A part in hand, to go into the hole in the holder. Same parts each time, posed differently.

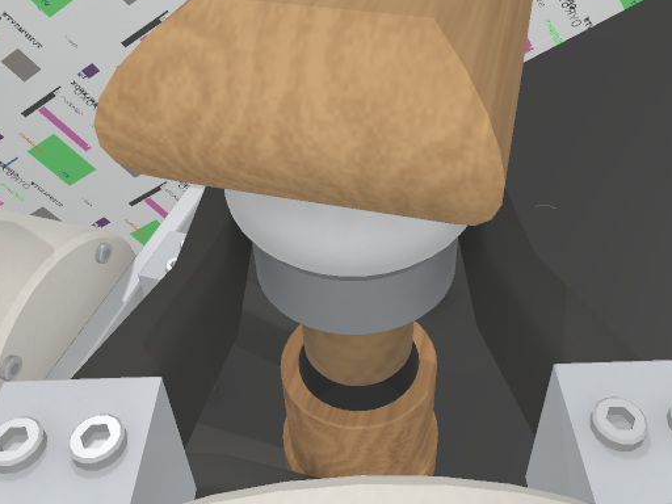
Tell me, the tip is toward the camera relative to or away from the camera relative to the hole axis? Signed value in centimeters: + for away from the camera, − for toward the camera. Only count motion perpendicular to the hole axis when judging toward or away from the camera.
0.00

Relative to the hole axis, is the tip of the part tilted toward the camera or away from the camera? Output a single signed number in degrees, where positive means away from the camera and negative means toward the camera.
0

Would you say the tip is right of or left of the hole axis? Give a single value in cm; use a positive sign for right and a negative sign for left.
0.00

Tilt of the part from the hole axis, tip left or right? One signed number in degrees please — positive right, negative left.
0

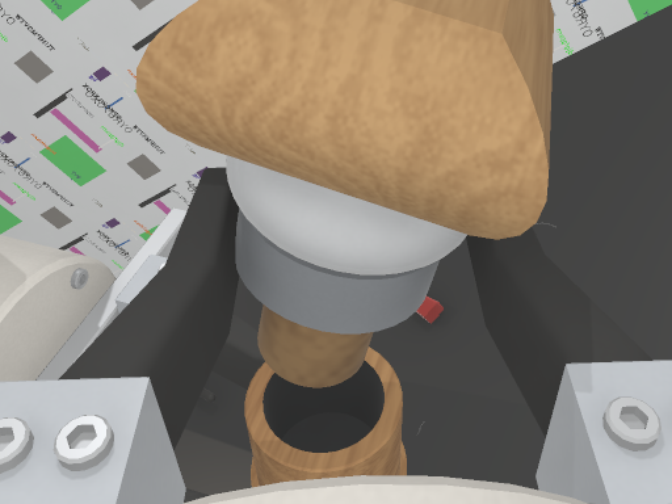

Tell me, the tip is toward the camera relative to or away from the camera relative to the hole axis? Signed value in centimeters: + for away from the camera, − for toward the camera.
0.45

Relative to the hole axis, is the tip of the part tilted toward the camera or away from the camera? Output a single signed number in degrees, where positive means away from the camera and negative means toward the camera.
0

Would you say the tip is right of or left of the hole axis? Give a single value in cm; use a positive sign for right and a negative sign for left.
-0.15

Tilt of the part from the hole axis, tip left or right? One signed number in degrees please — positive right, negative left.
-13

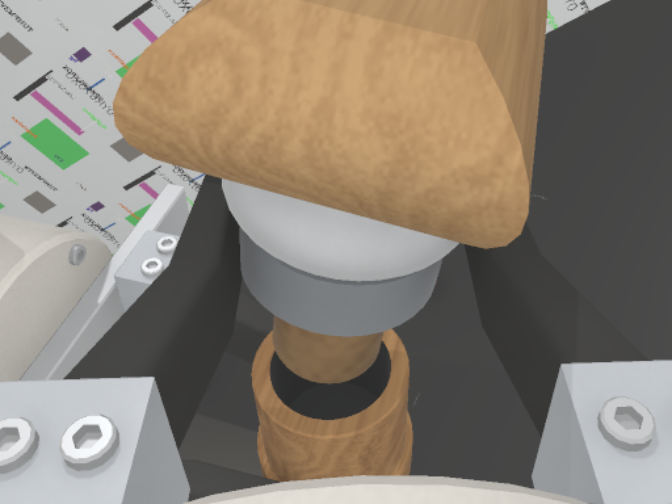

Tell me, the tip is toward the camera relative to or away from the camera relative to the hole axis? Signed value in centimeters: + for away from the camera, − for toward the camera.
0.23

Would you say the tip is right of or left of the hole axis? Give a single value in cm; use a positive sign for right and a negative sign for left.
-0.05

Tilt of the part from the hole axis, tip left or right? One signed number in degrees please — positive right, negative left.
-8

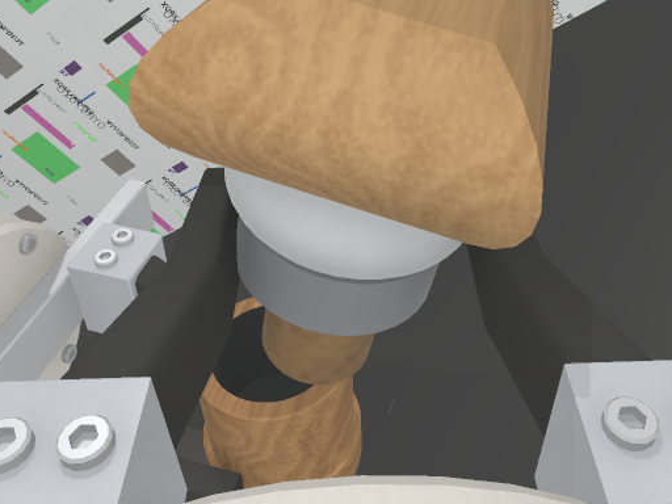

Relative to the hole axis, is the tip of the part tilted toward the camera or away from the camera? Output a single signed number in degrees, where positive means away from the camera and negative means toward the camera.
2

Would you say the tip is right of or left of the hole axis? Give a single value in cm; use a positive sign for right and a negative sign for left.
0.84

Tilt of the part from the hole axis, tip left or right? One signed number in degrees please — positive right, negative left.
-12

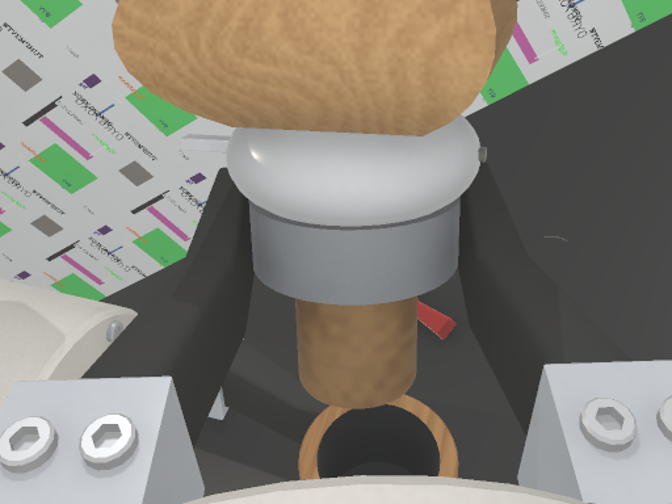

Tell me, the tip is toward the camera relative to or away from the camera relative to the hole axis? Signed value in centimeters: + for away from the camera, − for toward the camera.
0.37

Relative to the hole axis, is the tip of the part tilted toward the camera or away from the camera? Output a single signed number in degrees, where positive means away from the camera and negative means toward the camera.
-21

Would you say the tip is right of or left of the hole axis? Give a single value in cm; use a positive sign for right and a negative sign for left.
-0.36

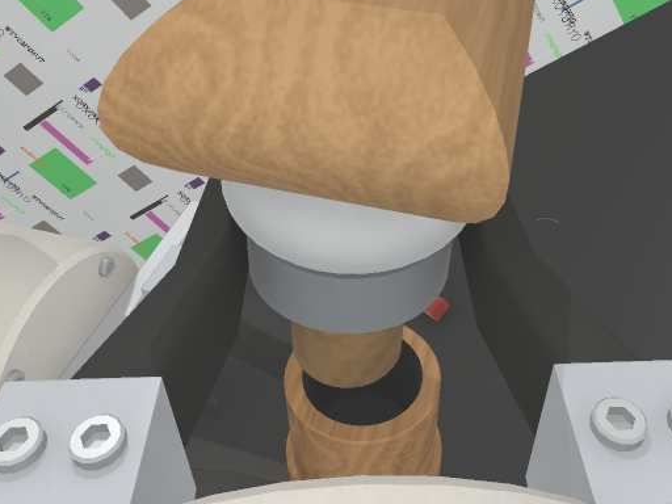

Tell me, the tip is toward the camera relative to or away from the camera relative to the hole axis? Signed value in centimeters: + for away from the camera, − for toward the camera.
0.13

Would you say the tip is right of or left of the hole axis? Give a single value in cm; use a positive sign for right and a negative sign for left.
-0.28

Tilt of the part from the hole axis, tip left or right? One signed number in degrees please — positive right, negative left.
-3

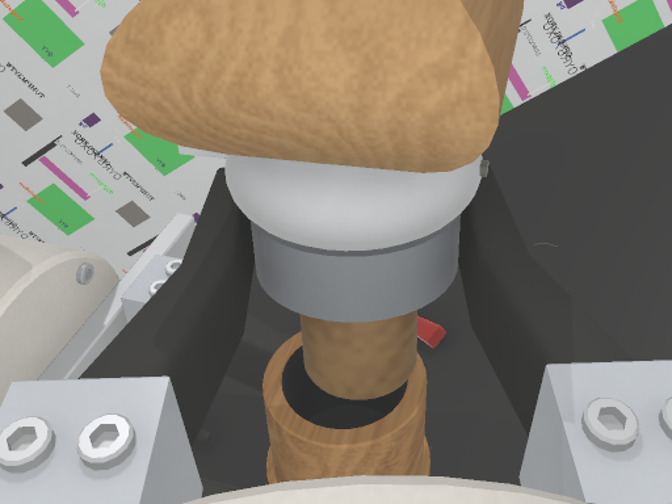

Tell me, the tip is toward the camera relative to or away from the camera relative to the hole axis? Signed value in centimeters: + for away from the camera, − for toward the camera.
0.03

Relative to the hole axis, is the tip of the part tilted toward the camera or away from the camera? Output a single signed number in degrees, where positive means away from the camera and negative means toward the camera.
-5

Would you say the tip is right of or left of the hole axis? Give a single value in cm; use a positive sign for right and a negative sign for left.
0.30

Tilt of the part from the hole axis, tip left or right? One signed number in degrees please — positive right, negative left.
0

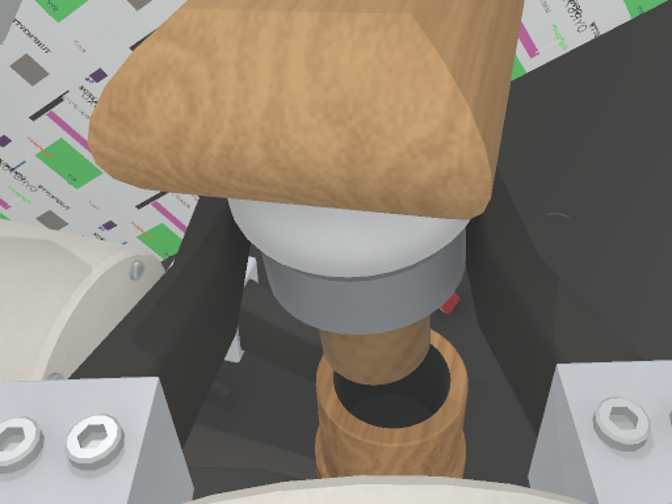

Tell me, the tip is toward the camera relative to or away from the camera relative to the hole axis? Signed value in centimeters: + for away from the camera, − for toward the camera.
-0.01

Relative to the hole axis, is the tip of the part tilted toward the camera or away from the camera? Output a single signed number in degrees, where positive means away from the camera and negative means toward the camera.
0

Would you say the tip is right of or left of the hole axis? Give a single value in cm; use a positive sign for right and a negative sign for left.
-0.31

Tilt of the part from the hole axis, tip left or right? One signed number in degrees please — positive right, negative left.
5
